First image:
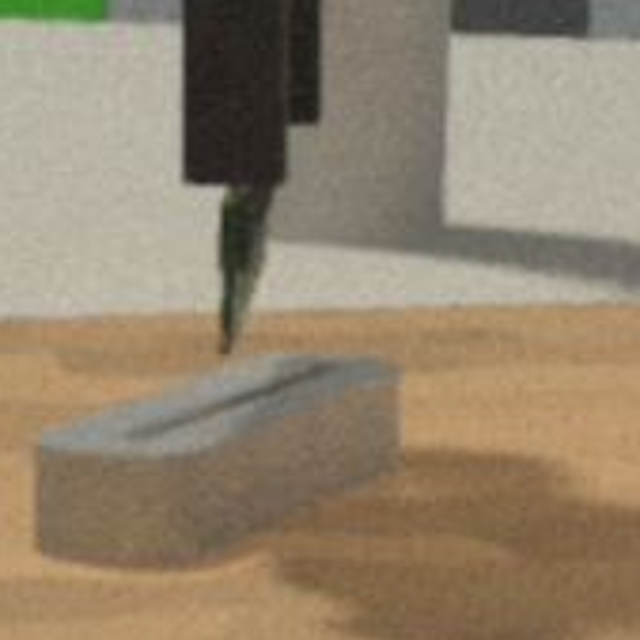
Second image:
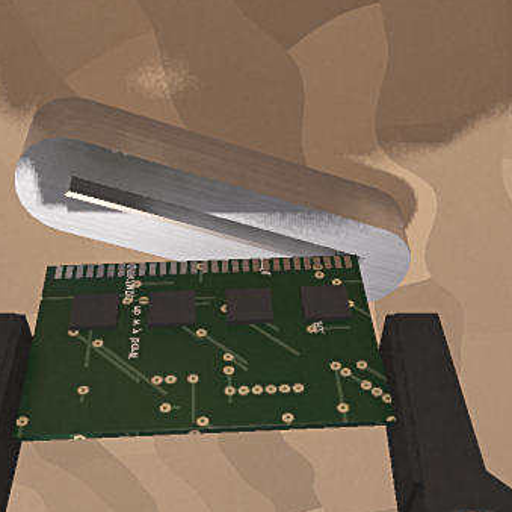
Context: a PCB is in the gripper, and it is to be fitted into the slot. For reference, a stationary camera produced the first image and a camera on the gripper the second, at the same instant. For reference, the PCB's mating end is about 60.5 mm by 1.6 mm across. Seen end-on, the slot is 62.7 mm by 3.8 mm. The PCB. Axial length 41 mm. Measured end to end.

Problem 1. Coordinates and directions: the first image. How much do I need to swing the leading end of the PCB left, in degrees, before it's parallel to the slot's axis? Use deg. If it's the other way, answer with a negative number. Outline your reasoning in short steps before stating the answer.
Leading end at [243, 307]
10 mm back along its center line: [247, 232]
If it were straight, that would be at [244, 231]
The difference has a component of 2.6 px right
At about 7.52 px/mm, that's 2.6 / 7.52 = 0.3 mm
Its back end leans asin(0.3 / 10) = 2° that way, so its leading end points left
Final answer: -2
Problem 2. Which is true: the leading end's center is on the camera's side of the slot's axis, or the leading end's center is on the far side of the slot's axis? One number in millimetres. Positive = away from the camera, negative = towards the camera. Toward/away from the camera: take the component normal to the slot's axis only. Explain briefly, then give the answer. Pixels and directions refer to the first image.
The first image: leading end at [243, 307], slot at [231, 400]
The second image: leading end at [203, 262], slot at [221, 227]
Let g be the gap along the axis, d the offset away from the first image's camera, and s the offset to the right in the first image
s ≈ 1.3 mm
In the first image it looks 12.3 mm out along the axis: 0.98 g + 0.18 d = 12.3
In the second image it looks -3.3 mm across the axis (right is positive): -0.99 d - 0.13 s = -3.3
Solving: g = 12.0 mm, d = 3.2 mm
Final answer: +3.2
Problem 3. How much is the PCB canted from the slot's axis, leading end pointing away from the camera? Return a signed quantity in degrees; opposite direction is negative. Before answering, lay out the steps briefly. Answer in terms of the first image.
If it were straight, the PCB would be seen about 81° from end-on
It's seen about 78° from end-on
Its back end leans 81 - 78 = 3° towards the camera, so its leading end points away from the camera
Final answer: +3
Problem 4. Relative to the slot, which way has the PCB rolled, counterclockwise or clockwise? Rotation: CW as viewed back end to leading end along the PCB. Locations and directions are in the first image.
Counterclockwise
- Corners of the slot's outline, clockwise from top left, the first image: [116, 436], [311, 364], [336, 366], [143, 439]
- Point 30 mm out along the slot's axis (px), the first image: [235, 172]
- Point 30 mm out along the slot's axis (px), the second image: [218, 335]
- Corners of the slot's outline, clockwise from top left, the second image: [71, 178], [360, 259], [353, 271], [68, 193]
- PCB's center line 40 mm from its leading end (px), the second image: [206, 425]
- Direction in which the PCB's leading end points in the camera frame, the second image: [-0.05, -0.74, 0.67]
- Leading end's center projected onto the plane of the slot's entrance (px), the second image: [205, 223]
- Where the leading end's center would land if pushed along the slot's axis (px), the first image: [241, 396]
